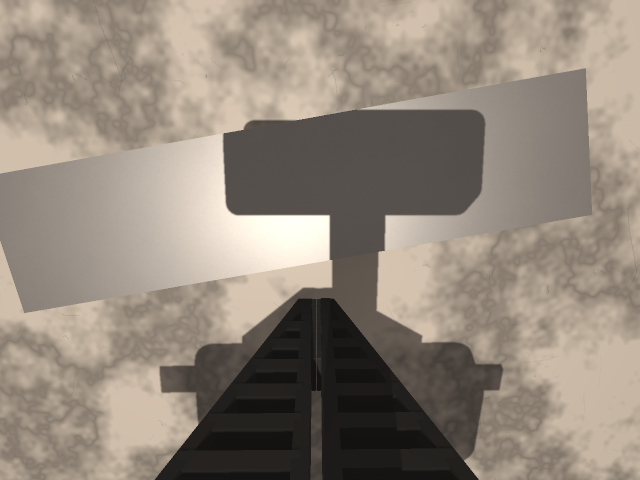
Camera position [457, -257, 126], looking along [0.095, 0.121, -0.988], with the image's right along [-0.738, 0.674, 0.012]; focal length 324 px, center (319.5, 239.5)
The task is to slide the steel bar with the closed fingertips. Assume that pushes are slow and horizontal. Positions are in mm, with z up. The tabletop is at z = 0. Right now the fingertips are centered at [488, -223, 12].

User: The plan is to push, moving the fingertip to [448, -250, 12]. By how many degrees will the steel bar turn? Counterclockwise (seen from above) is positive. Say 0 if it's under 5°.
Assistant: 16

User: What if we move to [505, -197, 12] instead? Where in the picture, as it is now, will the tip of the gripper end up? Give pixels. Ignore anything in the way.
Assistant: [328, 389]

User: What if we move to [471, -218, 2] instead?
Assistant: [355, 285]

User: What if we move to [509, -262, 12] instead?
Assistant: [199, 277]

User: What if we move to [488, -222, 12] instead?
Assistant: [319, 317]
